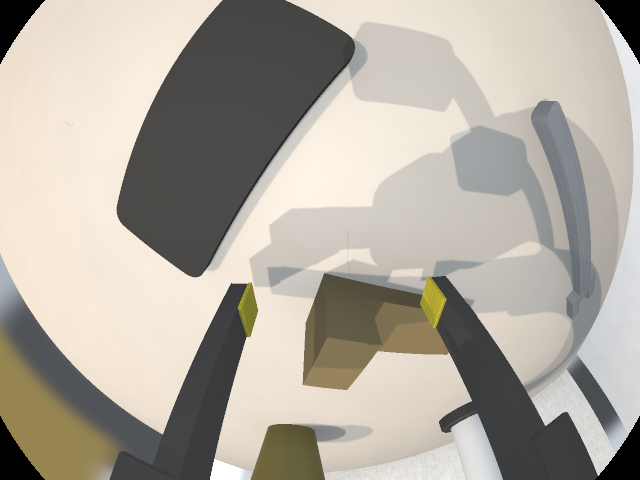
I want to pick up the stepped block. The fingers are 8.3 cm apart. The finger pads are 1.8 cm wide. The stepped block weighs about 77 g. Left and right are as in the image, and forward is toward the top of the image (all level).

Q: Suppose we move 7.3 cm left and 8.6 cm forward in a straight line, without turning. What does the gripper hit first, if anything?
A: Nothing
